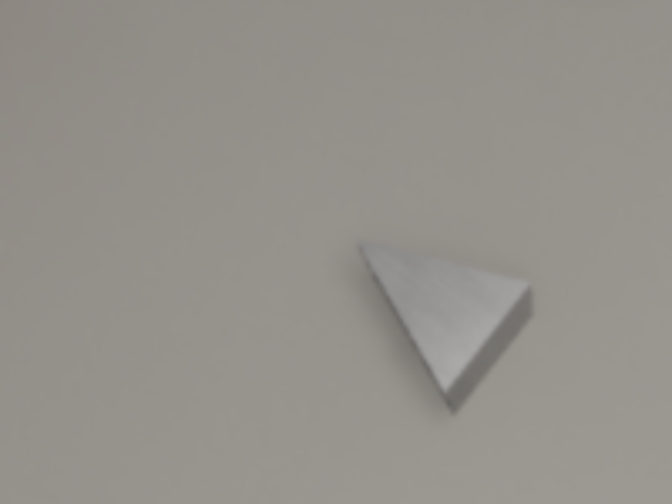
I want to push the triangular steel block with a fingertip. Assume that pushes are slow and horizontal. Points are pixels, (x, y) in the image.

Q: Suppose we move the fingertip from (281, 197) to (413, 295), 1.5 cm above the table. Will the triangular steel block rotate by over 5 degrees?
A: No
